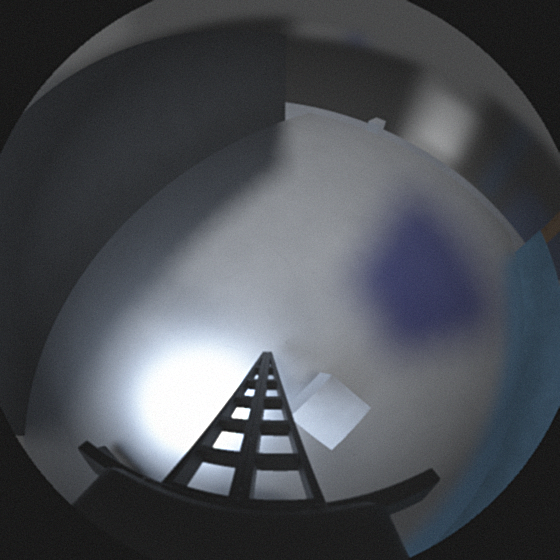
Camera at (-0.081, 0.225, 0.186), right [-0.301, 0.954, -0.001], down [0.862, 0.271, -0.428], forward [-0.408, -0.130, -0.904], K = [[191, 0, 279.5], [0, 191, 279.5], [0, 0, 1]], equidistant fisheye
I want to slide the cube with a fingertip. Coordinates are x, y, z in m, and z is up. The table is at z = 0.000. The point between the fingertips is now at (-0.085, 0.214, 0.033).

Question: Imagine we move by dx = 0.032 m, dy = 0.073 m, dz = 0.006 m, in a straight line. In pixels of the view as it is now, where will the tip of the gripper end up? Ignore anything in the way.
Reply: (345, 416)

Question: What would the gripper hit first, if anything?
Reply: The cube
